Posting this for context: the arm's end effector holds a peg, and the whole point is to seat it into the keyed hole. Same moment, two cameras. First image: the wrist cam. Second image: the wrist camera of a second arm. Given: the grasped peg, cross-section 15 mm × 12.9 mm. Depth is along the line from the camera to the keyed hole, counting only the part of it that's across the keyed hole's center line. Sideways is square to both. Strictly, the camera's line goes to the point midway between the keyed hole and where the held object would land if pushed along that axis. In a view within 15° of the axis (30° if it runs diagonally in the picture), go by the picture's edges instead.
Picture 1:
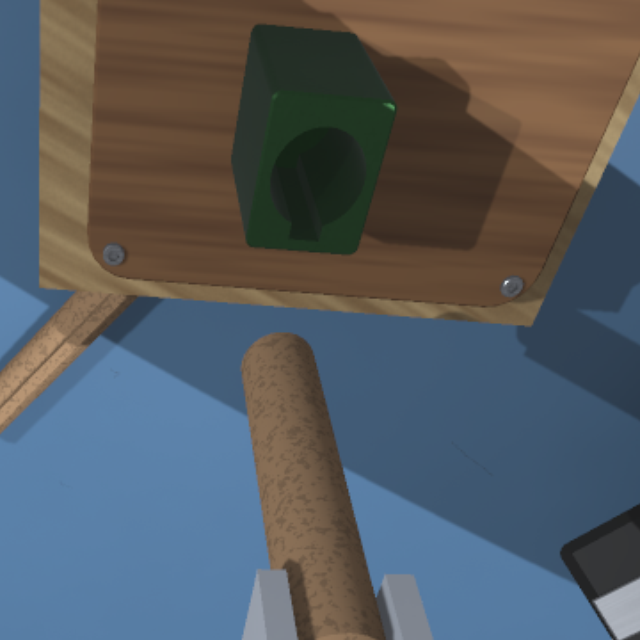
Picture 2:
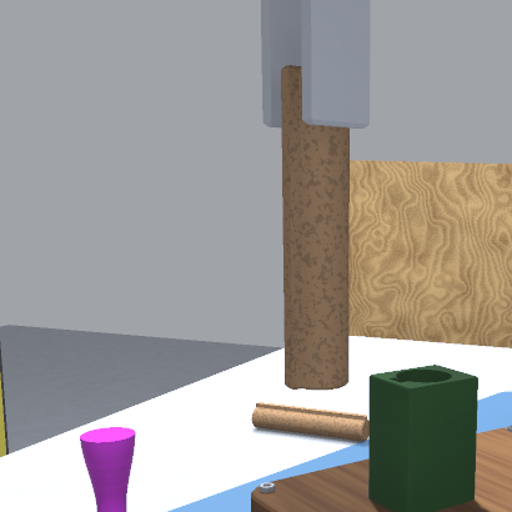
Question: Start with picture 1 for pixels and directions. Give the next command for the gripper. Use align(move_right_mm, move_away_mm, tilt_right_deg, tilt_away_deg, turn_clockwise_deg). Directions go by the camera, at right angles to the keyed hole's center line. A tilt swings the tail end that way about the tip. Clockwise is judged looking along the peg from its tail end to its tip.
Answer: align(13.4, -27.2, 0, 0, 2)
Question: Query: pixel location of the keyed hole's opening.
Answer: (317, 179)
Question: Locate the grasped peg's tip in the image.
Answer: (277, 363)
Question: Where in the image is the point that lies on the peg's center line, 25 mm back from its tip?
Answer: (294, 449)
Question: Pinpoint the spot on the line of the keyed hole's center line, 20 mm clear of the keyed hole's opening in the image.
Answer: (338, 238)
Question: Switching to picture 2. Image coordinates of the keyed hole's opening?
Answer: (424, 375)
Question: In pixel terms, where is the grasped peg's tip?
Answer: (321, 384)
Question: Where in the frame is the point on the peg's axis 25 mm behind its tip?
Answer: (320, 277)
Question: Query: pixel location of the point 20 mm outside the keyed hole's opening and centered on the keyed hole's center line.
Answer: (425, 298)
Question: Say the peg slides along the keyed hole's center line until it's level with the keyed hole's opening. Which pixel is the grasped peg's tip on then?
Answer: (321, 392)
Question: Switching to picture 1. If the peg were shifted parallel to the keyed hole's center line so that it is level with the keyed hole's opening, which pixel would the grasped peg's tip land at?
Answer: (276, 357)
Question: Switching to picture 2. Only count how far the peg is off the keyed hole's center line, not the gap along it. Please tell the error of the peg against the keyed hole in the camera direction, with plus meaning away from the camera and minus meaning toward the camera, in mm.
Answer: -17 mm
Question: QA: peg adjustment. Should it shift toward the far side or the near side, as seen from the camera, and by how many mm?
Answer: Far side, 17 mm
